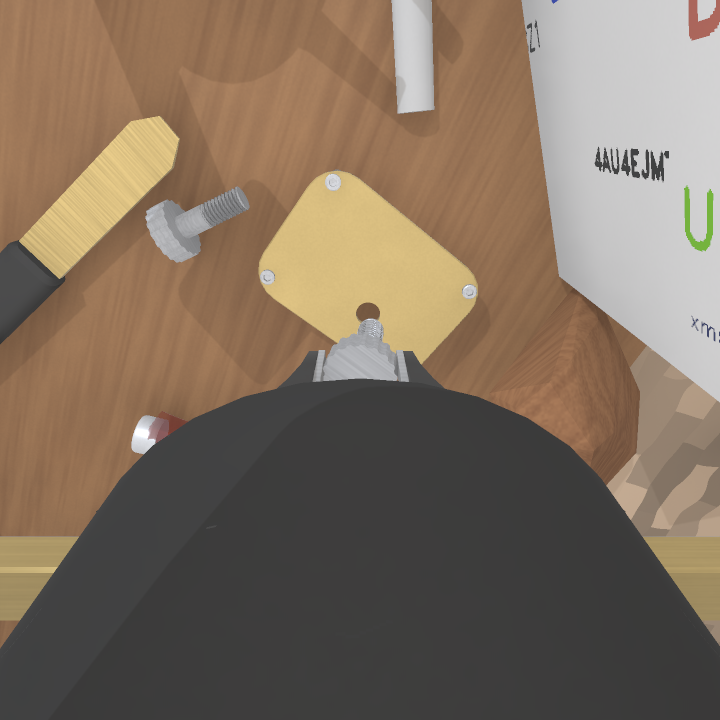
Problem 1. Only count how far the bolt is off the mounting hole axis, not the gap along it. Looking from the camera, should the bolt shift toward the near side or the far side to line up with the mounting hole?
Far side

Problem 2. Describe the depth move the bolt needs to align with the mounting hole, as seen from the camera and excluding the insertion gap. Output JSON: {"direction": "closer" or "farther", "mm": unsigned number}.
{"direction": "farther", "mm": 1}

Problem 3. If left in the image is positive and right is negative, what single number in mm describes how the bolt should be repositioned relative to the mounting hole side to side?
+1 mm

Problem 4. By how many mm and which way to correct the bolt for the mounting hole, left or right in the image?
1 mm left

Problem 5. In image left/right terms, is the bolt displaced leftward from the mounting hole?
No

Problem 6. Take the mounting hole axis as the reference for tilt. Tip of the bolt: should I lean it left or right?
Left.

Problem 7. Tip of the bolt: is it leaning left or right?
Right.

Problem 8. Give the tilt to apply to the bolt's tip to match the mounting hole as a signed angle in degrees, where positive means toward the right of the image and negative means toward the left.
-5°

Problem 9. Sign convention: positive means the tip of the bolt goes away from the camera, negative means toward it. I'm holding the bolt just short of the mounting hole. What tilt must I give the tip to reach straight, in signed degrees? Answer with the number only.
3

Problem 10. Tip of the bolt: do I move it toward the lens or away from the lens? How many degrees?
Away from the lens, 3°

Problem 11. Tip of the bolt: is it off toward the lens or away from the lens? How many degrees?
Toward the lens, 3°
